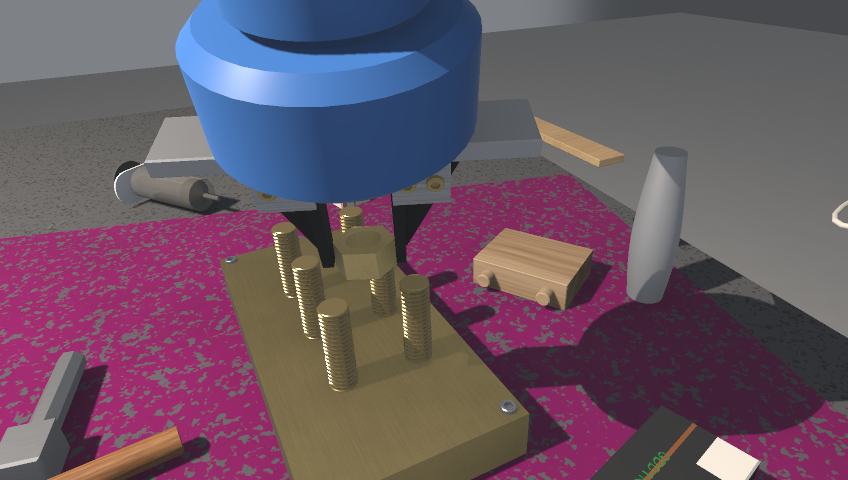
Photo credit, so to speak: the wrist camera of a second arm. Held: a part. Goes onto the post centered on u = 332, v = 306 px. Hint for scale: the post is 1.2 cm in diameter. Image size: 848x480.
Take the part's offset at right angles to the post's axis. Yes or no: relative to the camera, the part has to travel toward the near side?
No

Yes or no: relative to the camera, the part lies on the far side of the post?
No

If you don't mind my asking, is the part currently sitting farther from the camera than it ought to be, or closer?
closer

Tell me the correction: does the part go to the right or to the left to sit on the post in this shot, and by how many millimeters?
To the left, 14.2 millimeters

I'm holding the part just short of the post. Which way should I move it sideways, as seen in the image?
Left.

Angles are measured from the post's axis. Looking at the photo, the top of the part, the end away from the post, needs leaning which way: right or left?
right

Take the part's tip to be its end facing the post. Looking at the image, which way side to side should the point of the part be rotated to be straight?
Left

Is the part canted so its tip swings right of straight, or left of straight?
Right
